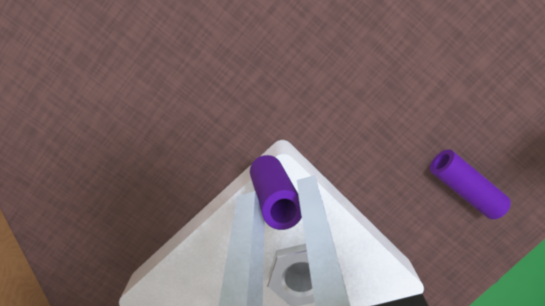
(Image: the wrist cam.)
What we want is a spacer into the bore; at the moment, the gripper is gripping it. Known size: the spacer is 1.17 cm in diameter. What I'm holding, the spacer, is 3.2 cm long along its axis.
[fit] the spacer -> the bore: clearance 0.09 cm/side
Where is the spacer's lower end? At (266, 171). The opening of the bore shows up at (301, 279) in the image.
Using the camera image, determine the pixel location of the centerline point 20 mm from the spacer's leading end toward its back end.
(276, 193)
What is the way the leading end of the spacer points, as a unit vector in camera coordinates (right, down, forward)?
[-0.16, -0.21, 0.96]
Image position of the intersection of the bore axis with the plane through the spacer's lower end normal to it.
(302, 284)
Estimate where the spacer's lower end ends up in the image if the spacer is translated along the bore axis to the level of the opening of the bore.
(266, 168)
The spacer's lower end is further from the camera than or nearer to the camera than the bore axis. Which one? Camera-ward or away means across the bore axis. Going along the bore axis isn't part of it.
nearer
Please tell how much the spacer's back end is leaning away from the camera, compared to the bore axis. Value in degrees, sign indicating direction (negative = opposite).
-3
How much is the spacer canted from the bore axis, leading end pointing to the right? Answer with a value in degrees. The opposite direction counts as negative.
-9
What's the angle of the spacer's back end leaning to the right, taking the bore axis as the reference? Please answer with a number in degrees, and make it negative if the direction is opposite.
+9
